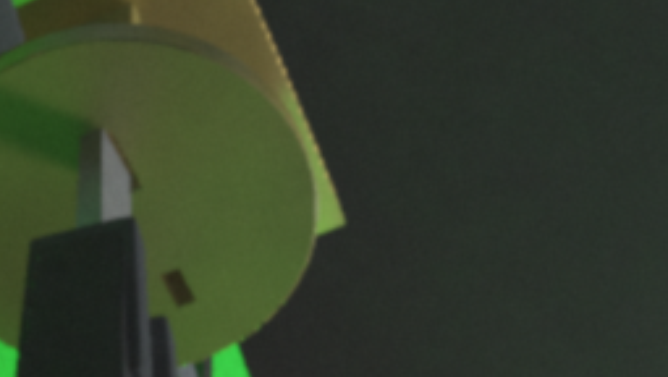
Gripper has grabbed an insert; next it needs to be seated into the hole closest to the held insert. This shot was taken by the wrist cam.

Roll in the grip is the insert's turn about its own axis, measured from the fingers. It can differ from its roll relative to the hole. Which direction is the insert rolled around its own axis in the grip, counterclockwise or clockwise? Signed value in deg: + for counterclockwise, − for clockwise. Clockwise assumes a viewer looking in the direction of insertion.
10
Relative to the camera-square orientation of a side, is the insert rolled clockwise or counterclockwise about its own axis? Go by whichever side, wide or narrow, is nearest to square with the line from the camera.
Counterclockwise
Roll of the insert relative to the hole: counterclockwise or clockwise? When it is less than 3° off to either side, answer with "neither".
neither
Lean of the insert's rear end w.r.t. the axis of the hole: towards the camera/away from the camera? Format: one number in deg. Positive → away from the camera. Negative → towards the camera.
0
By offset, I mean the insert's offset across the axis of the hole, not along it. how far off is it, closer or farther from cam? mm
closer, 2.0 mm
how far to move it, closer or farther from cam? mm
farther, 2.0 mm
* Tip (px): [105, 156]
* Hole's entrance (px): [111, 166]
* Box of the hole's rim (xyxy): [80, 132, 140, 199]
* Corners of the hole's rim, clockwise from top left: [80, 145], [110, 132], [140, 188], [111, 199]
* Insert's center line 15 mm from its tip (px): [105, 204]
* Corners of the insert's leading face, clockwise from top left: [80, 136], [102, 126], [129, 175], [107, 185]
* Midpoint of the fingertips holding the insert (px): [104, 292]
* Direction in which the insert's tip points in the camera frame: [0.00, -0.56, 0.83]
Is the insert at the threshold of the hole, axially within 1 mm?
Yes
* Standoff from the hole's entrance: 0.2 mm
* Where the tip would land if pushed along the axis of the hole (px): [105, 155]
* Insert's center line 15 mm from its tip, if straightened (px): [103, 205]
